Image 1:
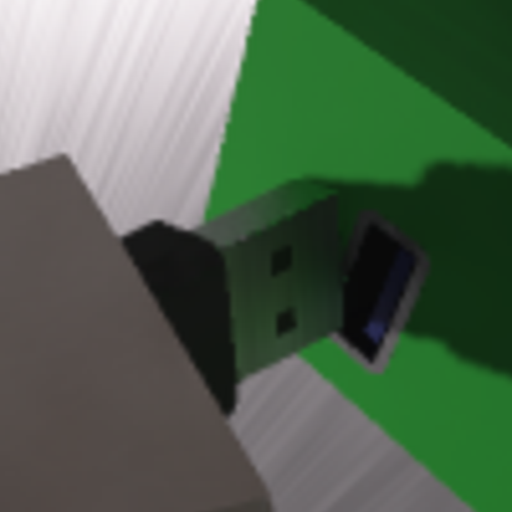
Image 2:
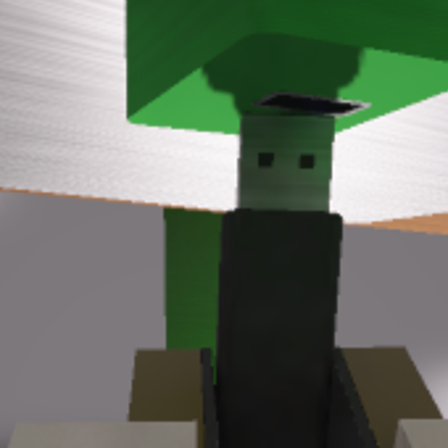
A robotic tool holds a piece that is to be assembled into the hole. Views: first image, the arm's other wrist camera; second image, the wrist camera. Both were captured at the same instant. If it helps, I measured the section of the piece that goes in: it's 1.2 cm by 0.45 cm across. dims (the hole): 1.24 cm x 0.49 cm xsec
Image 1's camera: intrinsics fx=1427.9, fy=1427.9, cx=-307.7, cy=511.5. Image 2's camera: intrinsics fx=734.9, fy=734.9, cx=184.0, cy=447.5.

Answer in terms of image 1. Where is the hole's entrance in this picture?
(372, 294)
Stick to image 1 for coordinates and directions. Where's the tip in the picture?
(321, 253)
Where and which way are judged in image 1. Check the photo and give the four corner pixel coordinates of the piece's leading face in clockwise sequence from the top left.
(295, 175), (339, 189), (346, 328), (304, 311)
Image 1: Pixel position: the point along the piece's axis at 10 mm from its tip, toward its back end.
(217, 306)
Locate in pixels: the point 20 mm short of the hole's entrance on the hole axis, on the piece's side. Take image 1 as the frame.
(162, 417)
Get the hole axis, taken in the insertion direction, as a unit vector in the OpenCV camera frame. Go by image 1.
[0.86, -0.48, 0.18]
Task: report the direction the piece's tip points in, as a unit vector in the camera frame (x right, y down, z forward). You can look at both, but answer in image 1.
[0.88, -0.44, 0.19]
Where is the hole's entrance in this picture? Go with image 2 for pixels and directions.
(312, 104)
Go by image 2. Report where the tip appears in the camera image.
(286, 117)
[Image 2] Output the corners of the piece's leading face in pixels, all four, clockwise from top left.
(241, 111), (336, 115), (329, 123), (239, 120)
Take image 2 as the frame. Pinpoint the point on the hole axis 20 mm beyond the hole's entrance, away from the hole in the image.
(308, 270)
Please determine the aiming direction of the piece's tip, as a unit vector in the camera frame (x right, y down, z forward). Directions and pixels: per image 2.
[0.03, -0.98, -0.19]
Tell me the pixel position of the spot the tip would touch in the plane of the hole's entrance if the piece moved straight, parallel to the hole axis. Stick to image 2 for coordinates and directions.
(286, 114)
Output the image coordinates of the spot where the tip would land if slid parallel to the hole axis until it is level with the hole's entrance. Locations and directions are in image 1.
(325, 250)
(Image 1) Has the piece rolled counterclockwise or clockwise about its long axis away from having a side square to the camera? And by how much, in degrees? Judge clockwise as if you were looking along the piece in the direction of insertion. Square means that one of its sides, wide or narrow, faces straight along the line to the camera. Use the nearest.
35° clockwise
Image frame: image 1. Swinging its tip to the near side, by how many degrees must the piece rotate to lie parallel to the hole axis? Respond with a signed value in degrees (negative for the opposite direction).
1
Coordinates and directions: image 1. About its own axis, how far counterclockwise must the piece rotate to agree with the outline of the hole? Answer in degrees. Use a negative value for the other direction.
-25
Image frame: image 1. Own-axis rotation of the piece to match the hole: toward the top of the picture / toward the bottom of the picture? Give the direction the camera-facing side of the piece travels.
Down
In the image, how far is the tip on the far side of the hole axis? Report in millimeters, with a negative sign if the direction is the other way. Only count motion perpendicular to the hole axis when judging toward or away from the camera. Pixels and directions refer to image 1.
1.9
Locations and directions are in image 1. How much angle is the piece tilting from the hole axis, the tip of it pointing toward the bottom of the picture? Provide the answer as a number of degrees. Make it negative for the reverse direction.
2
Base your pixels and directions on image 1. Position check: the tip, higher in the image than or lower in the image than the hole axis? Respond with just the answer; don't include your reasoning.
Higher
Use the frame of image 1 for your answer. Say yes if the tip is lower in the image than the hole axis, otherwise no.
No
